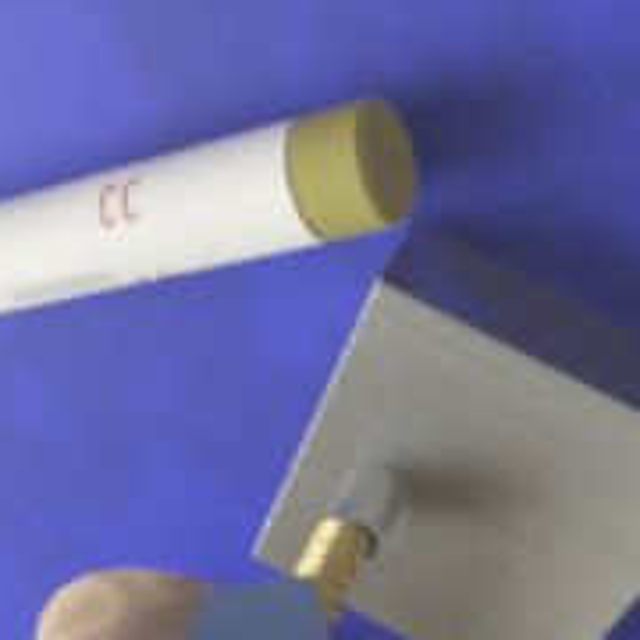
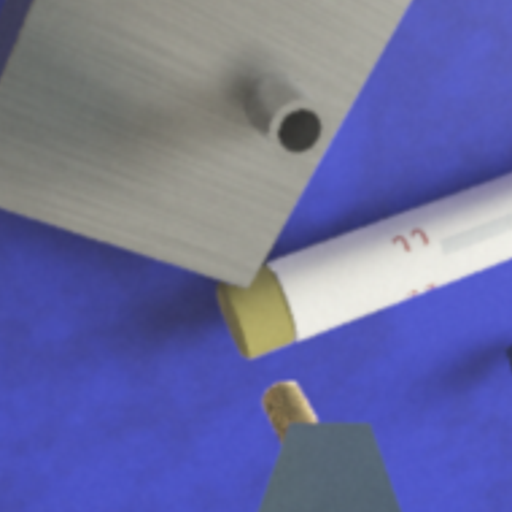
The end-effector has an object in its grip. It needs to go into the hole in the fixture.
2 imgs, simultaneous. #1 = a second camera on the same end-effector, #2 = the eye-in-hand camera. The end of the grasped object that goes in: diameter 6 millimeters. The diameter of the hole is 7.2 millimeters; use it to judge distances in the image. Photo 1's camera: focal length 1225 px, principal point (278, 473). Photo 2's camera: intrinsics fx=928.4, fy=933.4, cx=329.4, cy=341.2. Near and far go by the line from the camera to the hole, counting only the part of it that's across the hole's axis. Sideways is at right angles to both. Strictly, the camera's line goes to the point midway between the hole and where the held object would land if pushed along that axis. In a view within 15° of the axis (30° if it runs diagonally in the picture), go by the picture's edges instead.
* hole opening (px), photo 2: (299, 131)
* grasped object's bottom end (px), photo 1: (343, 538)
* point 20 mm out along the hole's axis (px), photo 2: (350, 187)

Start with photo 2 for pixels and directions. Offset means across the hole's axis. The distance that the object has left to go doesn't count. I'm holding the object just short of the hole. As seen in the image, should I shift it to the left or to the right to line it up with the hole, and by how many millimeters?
To the right, 25 mm

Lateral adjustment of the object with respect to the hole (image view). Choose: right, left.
Right
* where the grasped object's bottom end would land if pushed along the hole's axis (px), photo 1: (418, 389)
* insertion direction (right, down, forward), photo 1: [0.37, -0.61, 0.70]

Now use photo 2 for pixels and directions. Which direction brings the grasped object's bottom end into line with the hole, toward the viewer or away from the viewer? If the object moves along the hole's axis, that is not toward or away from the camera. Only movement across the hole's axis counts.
toward
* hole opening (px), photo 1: (355, 541)
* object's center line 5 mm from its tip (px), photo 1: (328, 569)
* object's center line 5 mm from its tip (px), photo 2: (292, 418)
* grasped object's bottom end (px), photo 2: (280, 396)
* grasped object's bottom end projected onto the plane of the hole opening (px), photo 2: (222, 293)

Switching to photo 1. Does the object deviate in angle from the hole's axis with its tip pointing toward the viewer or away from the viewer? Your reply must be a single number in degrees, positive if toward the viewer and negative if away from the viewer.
-1

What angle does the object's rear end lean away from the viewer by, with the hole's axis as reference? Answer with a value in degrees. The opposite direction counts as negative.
-1
